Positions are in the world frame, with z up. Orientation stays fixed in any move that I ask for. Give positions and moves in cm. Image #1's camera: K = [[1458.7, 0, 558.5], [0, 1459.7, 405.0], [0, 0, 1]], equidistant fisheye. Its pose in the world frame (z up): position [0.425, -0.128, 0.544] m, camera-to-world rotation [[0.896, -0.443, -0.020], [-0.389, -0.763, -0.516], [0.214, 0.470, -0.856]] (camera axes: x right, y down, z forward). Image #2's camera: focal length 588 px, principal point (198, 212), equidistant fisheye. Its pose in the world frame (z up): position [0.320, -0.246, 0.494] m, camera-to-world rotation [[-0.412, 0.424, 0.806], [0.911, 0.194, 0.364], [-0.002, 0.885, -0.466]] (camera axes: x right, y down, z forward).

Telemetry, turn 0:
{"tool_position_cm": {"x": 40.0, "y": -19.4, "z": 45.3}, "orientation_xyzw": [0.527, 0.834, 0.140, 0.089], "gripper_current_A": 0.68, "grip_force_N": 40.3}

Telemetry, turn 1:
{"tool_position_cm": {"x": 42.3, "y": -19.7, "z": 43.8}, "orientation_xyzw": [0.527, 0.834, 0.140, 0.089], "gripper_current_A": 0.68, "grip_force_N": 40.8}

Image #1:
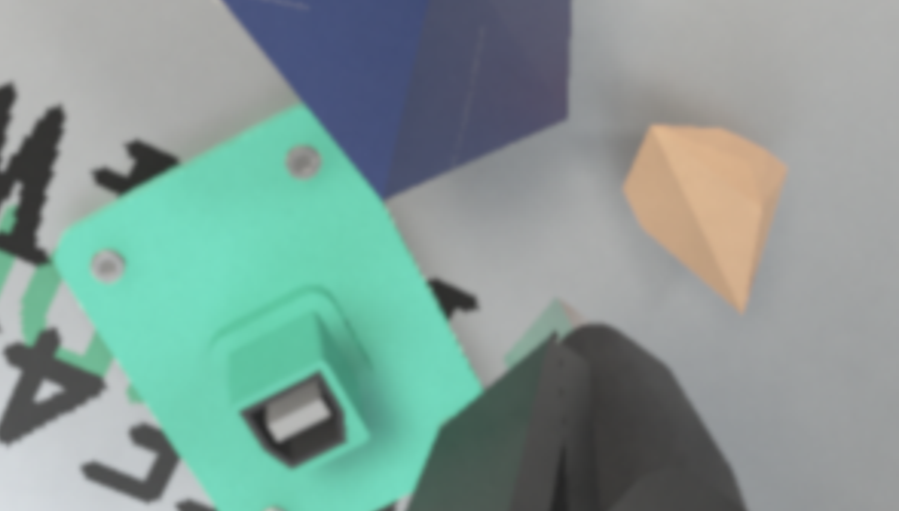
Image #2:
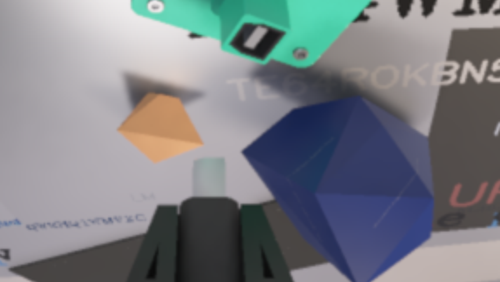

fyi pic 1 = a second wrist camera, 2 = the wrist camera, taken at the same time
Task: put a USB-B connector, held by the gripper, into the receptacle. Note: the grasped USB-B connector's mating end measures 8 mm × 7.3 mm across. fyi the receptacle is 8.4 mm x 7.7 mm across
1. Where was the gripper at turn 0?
{"x": 40.0, "y": -19.4, "z": 45.3}

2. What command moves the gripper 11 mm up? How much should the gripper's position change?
{"x": 0.0, "y": 0.0, "z": 1.1}
